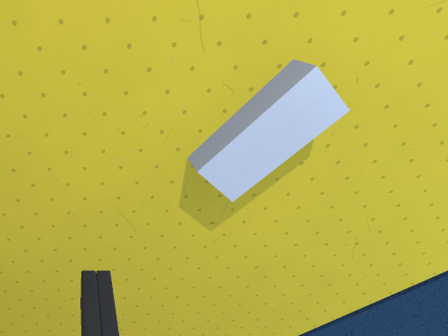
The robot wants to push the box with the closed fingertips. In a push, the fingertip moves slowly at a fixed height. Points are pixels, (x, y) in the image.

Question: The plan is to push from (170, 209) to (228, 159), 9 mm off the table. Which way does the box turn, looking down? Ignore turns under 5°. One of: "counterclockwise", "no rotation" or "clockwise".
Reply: no rotation
